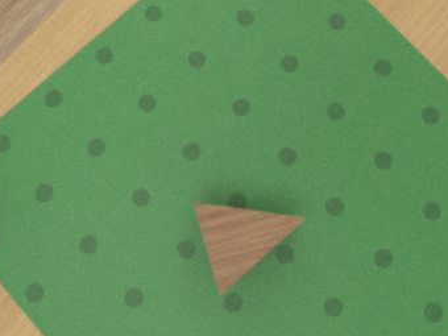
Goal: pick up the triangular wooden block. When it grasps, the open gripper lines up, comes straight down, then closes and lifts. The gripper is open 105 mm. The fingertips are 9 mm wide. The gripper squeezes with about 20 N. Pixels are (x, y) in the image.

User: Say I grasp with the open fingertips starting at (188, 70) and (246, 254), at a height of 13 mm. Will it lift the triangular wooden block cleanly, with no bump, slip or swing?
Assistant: No
